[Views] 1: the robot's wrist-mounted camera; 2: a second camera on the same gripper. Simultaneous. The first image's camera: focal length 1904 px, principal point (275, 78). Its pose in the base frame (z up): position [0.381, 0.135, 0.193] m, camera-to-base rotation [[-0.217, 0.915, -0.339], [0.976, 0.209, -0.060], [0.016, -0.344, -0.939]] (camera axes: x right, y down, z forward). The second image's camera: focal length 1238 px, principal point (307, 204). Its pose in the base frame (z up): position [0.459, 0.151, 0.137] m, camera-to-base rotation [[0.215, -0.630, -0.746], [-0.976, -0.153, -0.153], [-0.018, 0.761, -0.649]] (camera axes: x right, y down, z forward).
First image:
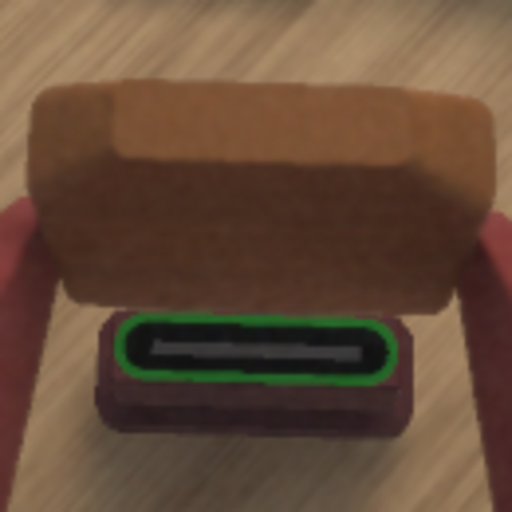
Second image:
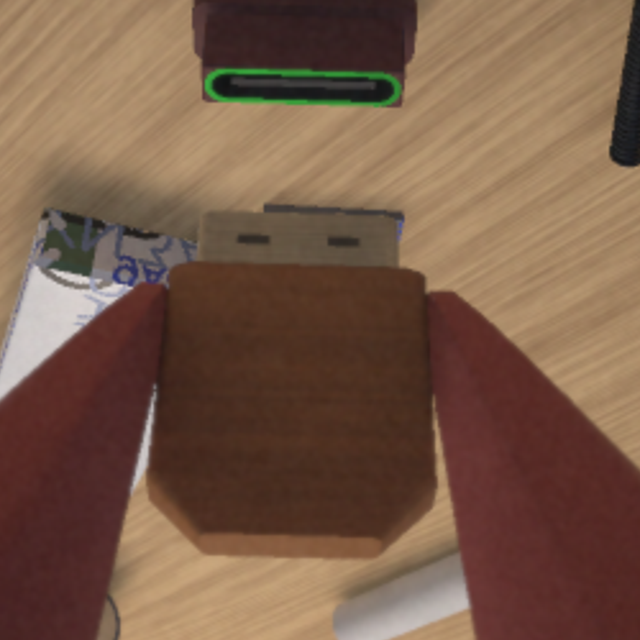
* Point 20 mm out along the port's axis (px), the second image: (299, 198)
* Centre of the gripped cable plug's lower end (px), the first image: (257, 288)
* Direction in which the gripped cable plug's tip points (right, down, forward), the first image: [-0.02, 0.34, 0.94]
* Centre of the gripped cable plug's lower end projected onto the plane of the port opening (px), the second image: (302, 87)
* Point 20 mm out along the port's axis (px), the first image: (257, 298)
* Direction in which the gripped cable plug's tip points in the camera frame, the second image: [0.02, -0.76, 0.65]
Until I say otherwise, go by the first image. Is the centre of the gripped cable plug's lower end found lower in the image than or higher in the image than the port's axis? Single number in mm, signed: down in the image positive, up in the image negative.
0
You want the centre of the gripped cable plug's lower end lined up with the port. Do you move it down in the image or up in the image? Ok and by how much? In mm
0 mm
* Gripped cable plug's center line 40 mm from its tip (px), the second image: (290, 522)
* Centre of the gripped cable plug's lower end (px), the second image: (299, 222)
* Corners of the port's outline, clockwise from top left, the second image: (212, 72), (394, 77), (391, 102), (213, 97)
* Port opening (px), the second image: (302, 87)
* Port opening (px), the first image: (256, 348)
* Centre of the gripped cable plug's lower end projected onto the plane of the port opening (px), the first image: (256, 349)
